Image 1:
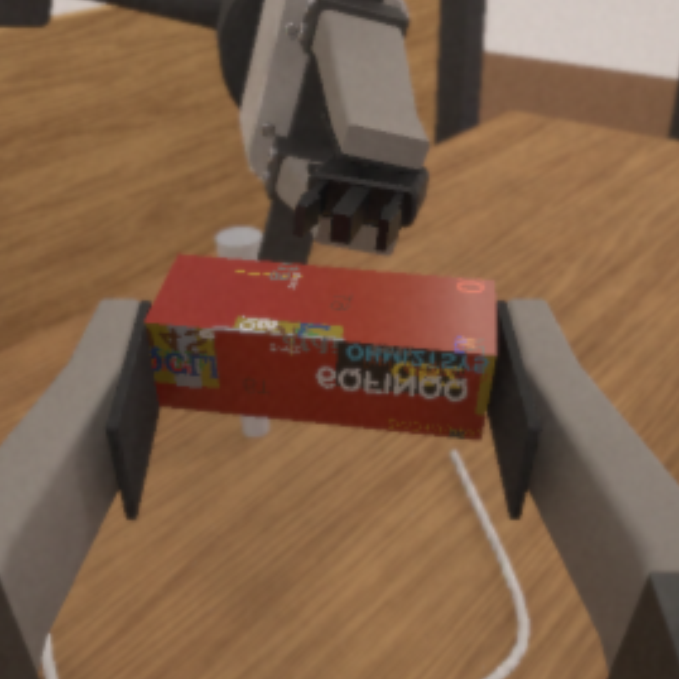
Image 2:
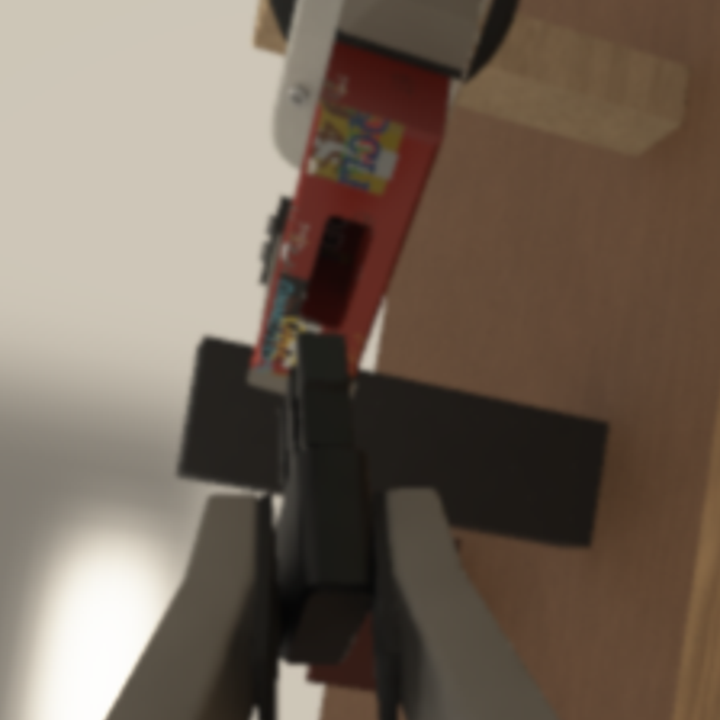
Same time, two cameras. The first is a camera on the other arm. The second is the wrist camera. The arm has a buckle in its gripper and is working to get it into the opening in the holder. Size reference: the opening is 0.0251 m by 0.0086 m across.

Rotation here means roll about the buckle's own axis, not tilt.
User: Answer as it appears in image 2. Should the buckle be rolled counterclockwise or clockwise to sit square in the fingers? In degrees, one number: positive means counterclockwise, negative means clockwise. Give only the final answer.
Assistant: 10.4

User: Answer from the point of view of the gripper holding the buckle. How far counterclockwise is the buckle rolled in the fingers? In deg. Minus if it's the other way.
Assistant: -10.4

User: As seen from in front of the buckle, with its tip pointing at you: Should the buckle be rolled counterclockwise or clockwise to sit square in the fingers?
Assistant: clockwise
